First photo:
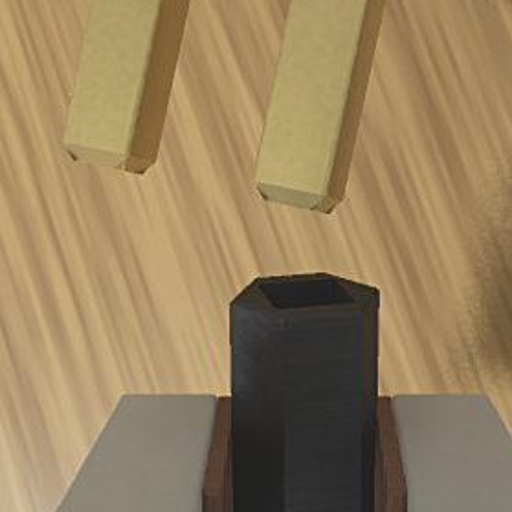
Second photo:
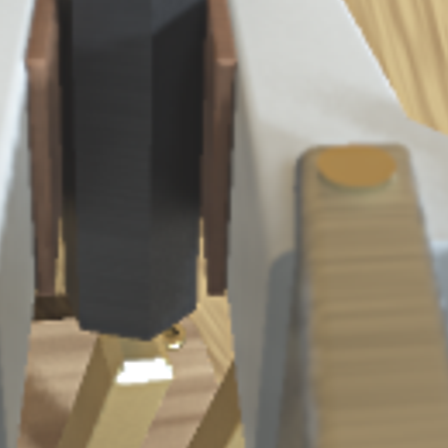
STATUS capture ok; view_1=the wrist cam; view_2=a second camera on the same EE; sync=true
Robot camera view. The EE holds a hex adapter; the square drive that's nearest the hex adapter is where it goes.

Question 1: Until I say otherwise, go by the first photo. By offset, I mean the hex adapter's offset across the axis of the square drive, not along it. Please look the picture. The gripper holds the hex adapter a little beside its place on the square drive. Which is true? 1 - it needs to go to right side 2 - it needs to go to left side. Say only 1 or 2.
2
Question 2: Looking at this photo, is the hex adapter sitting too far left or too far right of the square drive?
It's sitting too far right.
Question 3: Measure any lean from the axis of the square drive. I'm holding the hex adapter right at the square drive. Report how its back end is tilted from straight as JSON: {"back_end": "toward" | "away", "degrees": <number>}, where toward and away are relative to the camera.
{"back_end": "away", "degrees": 15}
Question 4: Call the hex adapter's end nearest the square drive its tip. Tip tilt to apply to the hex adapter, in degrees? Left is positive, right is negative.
-12°
